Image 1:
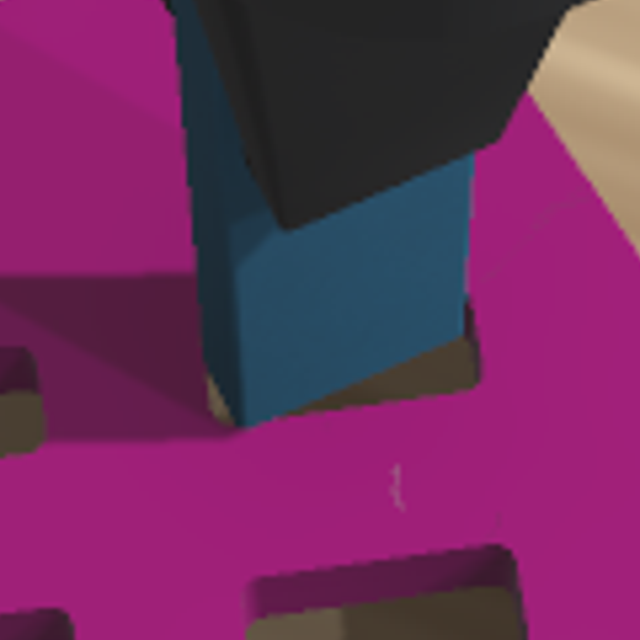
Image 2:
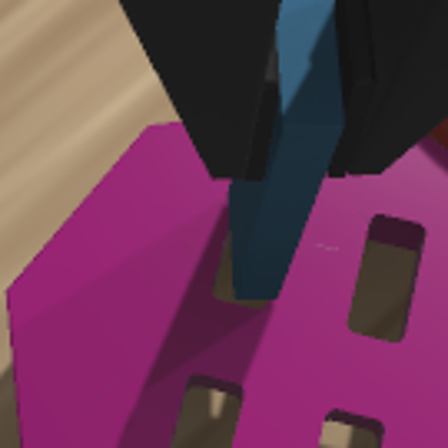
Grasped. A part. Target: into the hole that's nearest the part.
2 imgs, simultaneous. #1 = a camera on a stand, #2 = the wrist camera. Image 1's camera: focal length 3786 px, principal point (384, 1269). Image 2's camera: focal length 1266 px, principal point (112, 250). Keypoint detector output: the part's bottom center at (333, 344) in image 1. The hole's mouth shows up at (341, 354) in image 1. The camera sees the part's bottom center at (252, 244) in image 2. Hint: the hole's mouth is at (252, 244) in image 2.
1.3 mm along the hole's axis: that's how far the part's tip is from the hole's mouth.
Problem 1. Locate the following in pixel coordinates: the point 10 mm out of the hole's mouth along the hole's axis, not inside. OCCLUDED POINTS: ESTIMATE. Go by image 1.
(338, 269)
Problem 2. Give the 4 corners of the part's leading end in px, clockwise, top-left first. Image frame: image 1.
(200, 354), (426, 256), (466, 334), (239, 434)
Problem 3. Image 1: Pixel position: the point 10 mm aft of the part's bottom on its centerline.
(332, 265)
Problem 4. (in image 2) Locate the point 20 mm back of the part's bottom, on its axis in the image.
(272, 175)
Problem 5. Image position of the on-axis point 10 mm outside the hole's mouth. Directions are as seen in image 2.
(258, 212)
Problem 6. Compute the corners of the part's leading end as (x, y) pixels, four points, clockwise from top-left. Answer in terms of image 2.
(227, 190), (271, 189), (279, 299), (233, 300)
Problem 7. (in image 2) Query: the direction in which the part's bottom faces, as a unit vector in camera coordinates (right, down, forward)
[0.00, 0.36, 0.93]
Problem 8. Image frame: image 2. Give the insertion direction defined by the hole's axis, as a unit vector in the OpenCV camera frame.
[0.04, 0.36, 0.93]
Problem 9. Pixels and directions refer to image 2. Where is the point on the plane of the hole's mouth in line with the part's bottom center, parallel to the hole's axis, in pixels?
(252, 248)
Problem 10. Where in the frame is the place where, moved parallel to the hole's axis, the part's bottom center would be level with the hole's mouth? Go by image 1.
(334, 355)
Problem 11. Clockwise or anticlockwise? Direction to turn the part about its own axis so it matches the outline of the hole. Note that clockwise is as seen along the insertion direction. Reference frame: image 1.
clockwise
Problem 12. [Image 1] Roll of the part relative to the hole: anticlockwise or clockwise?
anticlockwise
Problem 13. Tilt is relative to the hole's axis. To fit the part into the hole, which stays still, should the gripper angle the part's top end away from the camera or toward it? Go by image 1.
Angle the top end 2 degrees away from the camera.
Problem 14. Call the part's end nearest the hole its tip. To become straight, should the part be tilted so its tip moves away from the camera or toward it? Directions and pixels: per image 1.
It should be tilted so its tip moves toward the camera.
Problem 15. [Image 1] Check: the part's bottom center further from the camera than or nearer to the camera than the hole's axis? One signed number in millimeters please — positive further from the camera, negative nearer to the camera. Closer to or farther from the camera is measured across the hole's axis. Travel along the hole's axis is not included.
0.0
